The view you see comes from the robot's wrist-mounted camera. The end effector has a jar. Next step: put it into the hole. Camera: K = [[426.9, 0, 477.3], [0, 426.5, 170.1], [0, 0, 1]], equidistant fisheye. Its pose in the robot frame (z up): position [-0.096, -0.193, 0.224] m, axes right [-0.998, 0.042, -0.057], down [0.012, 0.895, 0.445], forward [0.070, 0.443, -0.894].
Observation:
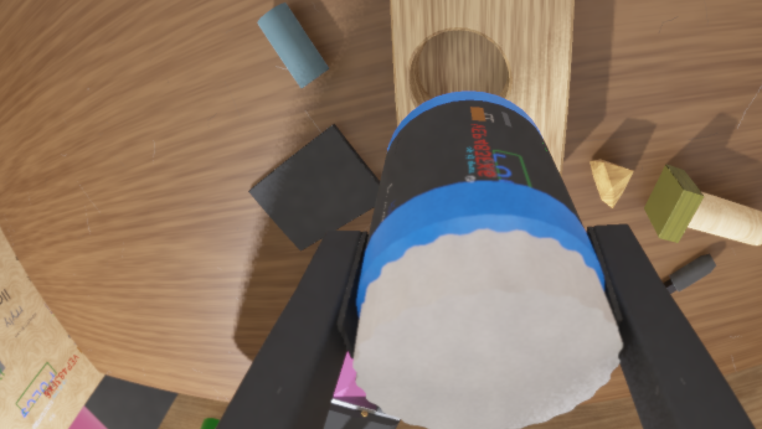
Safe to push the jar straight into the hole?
Not yet. Swing the jar's rear end 8 degrees to the left, pivoting on its leading end. Move the jar 11 mm to the left and 1 mm nearer to the camera. Then push it straight in.

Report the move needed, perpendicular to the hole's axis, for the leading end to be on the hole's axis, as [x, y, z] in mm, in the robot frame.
[10.1, -3.9, 0.0]

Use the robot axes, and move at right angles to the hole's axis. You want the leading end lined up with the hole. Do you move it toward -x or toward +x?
+x

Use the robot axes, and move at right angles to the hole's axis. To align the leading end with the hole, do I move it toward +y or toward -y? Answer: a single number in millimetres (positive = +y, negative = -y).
-4

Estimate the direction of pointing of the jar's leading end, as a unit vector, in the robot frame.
[0.13, -0.08, -0.99]

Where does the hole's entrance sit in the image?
(458, 80)

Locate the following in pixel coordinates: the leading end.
(466, 163)

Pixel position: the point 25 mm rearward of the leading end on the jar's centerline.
(472, 216)

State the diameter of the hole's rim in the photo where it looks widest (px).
101 px

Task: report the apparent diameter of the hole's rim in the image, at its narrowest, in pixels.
96 px

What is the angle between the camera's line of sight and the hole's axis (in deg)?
16 degrees

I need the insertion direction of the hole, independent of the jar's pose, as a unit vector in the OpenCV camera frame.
[0.06, -0.44, 0.89]

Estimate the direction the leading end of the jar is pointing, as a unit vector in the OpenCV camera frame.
[-0.07, -0.51, 0.86]

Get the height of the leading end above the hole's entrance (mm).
80 mm

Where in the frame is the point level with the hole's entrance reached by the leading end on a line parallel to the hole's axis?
(480, 88)
